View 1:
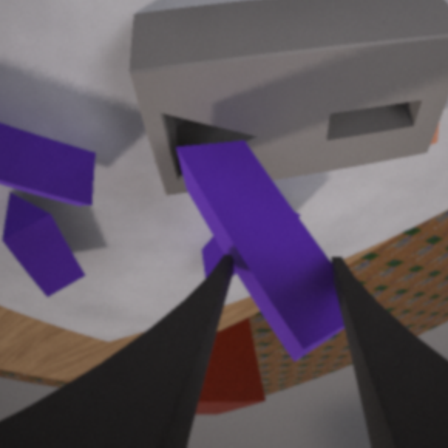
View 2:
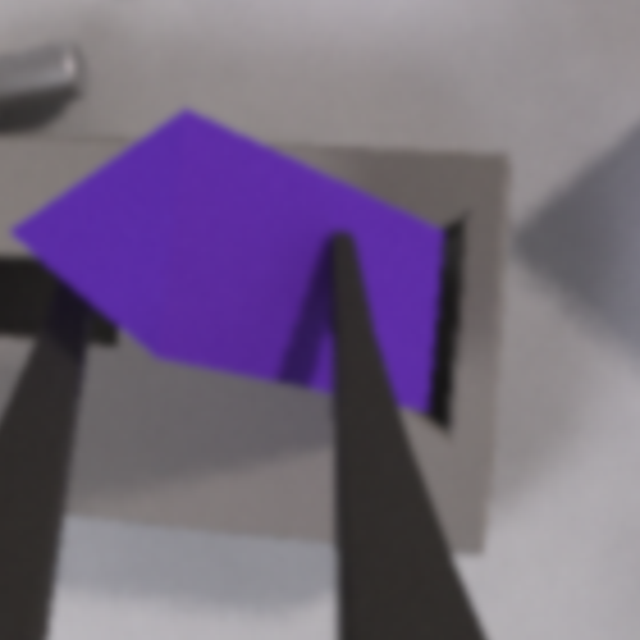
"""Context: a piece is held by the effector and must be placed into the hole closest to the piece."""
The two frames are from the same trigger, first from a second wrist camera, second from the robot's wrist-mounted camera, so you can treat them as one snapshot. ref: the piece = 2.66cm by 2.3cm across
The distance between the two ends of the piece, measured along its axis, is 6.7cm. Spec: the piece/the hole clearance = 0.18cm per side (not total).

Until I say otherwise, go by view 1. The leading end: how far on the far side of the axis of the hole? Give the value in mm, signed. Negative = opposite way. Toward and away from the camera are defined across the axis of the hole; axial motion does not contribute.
0.4
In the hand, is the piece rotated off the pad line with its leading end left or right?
left
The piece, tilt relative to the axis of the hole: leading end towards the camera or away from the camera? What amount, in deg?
towards, 6°
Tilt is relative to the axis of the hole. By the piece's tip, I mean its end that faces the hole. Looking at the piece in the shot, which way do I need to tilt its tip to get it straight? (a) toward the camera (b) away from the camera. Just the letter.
b
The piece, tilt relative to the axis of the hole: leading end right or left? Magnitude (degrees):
left, 21°
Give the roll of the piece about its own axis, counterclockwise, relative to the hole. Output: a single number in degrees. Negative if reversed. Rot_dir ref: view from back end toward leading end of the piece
0
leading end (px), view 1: [203, 160]
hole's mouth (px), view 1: [200, 145]
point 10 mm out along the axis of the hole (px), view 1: [203, 170]
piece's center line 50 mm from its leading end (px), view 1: [288, 291]
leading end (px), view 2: [388, 318]
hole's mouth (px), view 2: [393, 322]
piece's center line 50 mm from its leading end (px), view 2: [201, 259]
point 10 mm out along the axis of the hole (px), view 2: [387, 321]
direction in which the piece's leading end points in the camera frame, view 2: [0.57, 0.18, 0.80]
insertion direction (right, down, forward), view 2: [0.25, 0.06, 0.97]
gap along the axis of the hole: 5.6 mm
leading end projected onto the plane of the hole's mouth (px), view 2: [391, 319]
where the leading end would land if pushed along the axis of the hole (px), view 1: [201, 146]
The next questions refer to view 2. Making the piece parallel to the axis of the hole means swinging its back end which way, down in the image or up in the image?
down
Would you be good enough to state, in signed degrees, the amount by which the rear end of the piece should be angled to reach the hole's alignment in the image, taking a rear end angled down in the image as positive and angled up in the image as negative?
+8°
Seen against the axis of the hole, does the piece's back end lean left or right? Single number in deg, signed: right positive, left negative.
-20
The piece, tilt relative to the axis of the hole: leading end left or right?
right
